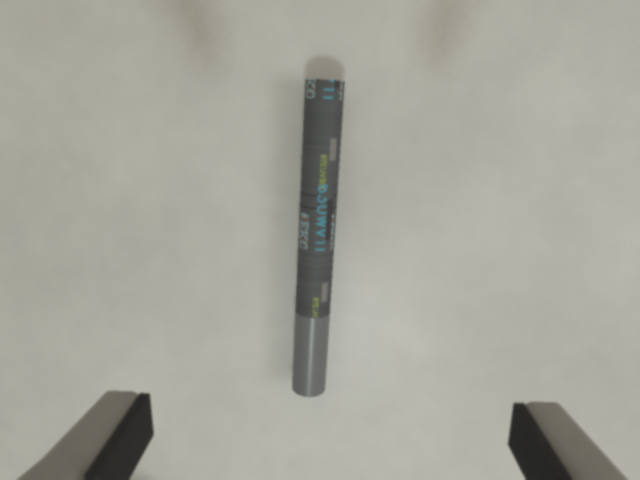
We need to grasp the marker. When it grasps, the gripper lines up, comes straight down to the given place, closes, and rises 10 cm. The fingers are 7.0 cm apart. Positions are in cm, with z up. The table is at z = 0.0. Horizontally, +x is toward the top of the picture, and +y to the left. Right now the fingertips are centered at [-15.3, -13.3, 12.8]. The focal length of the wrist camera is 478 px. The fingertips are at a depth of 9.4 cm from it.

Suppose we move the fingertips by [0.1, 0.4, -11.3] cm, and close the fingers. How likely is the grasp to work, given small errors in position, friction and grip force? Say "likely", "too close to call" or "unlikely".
unlikely

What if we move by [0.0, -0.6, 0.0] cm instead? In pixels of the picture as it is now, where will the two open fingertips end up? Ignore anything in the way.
[184, 415] and [541, 424]

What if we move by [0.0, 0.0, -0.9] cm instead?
[168, 385] and [494, 394]

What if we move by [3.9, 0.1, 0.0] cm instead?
[126, 222] and [527, 228]

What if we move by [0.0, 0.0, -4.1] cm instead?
[206, 321] and [457, 327]
